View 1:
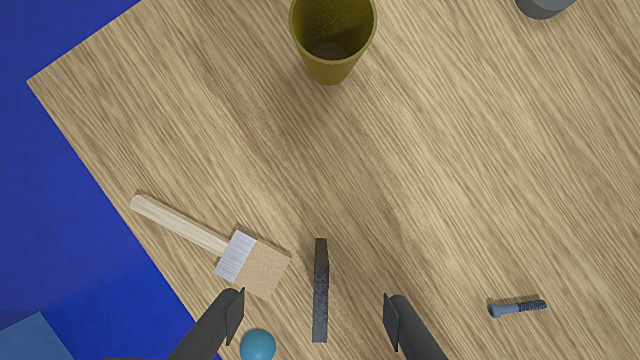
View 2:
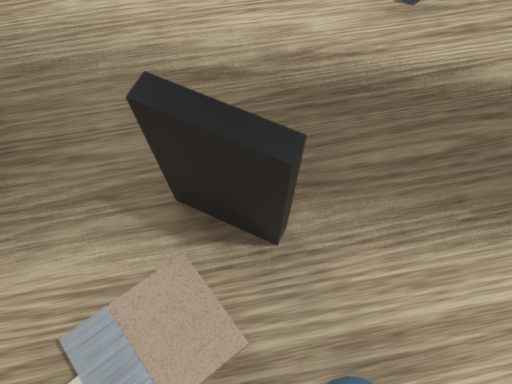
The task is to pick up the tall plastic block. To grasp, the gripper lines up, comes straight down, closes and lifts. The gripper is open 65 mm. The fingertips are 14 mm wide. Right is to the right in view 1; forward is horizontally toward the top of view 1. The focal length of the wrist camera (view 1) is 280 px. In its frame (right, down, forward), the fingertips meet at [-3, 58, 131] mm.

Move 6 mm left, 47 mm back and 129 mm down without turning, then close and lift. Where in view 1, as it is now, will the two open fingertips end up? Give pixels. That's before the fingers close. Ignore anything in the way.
[275, 287] and [344, 289]

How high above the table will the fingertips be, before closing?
72 mm

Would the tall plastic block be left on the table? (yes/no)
no

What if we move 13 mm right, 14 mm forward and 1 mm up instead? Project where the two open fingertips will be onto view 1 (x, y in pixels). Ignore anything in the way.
[271, 272] and [411, 278]

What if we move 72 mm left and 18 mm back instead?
[91, 339] and [230, 344]

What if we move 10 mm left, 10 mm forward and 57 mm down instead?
[252, 248] and [348, 251]

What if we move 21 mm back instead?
[244, 345] and [382, 350]

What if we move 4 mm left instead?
[236, 301] and [375, 307]

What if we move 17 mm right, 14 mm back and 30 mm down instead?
[287, 302] and [399, 306]
